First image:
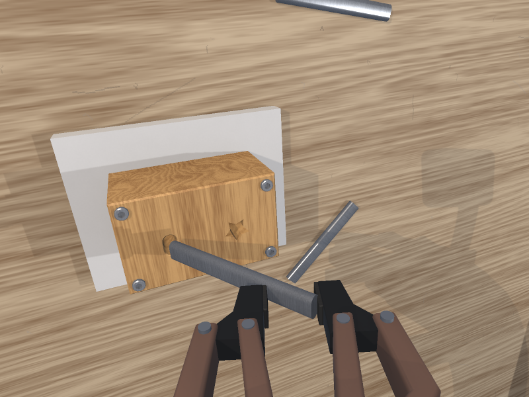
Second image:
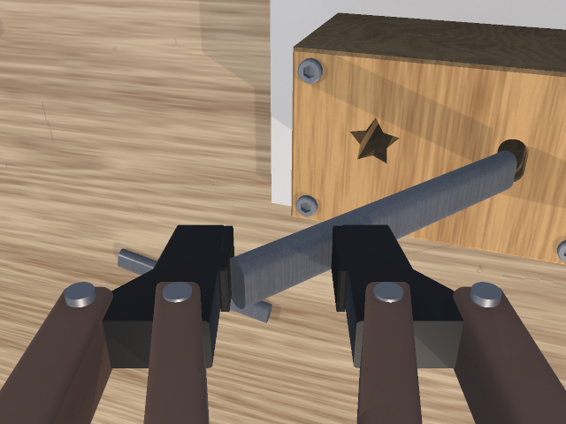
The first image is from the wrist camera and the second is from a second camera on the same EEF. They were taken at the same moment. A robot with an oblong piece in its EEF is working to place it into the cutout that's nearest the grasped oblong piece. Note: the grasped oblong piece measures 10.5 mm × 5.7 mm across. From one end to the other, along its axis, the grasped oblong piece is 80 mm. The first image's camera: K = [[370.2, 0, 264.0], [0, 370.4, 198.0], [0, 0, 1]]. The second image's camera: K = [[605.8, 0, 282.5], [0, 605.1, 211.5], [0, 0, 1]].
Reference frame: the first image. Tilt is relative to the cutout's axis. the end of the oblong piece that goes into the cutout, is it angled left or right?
left
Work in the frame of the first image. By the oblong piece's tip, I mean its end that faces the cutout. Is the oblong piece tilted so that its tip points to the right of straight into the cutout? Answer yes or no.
no
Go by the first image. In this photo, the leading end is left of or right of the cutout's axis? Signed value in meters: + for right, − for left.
+0.0011
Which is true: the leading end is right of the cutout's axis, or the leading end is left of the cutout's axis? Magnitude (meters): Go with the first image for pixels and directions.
0.0011 m right
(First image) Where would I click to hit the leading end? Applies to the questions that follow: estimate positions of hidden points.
(174, 250)
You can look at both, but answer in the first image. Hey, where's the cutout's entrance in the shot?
(170, 245)
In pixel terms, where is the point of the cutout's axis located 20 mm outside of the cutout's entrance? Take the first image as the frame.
(176, 265)
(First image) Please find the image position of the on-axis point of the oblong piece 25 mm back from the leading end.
(210, 264)
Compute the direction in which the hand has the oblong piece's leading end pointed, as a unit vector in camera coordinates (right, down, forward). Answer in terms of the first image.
[-0.81, -0.20, 0.56]
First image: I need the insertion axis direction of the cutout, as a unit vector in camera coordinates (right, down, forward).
[-0.35, -0.36, 0.87]
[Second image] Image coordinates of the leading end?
(505, 170)
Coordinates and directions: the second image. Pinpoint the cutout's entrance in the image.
(510, 160)
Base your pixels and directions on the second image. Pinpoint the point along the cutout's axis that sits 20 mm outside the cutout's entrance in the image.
(508, 195)
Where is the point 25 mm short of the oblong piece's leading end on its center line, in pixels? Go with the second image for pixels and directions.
(438, 198)
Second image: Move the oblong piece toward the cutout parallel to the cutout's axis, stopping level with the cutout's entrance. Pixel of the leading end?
(505, 161)
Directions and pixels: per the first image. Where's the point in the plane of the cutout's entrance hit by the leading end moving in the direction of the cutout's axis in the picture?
(172, 244)
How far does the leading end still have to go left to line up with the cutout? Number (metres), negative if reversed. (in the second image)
-0.0011
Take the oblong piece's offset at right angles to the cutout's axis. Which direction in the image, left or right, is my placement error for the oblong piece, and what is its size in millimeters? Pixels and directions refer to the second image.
Left, 1.1 mm
